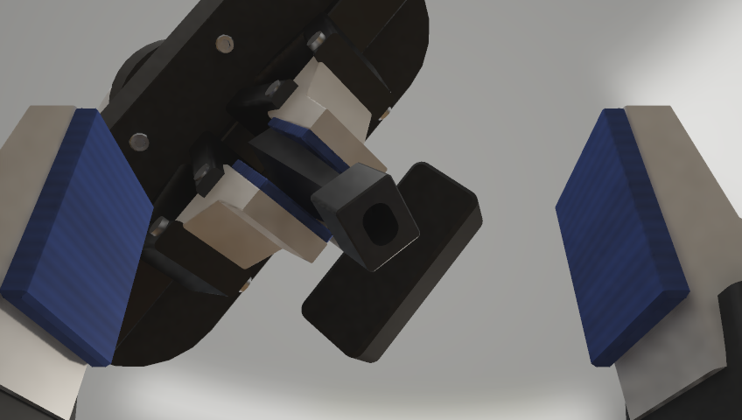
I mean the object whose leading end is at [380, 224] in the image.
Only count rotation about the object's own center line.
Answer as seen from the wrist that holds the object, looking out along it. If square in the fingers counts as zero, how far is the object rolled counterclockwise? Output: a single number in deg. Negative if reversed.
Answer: 17
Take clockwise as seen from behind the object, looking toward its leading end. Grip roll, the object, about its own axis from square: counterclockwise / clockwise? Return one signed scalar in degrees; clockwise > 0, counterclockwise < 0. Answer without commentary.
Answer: -17
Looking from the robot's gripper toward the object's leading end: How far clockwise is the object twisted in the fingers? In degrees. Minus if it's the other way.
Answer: -17
